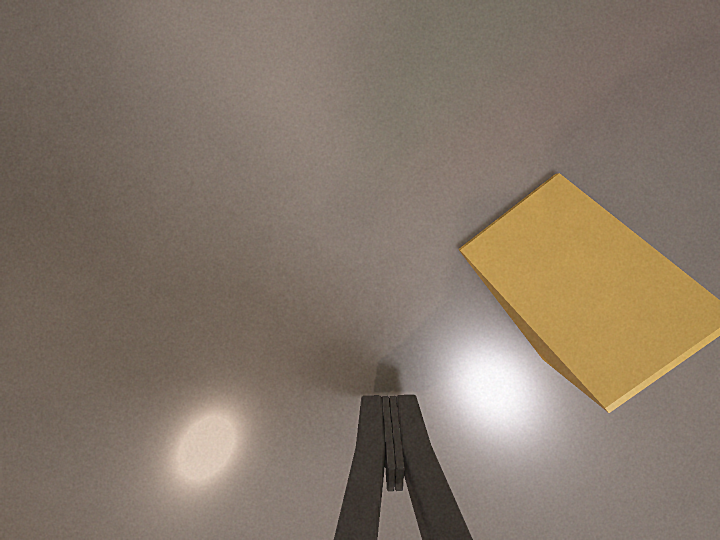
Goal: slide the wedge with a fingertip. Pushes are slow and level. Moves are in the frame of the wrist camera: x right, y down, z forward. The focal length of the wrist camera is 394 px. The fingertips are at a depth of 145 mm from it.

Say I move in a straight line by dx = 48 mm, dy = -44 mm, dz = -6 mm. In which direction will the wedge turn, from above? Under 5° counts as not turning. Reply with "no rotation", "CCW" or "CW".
CW

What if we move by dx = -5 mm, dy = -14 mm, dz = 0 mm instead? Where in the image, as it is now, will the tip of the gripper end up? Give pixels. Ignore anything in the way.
(374, 369)

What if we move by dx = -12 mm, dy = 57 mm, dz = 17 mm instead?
(356, 530)

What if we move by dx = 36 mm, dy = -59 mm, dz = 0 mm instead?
(487, 245)

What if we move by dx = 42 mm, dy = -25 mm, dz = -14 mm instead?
(519, 345)
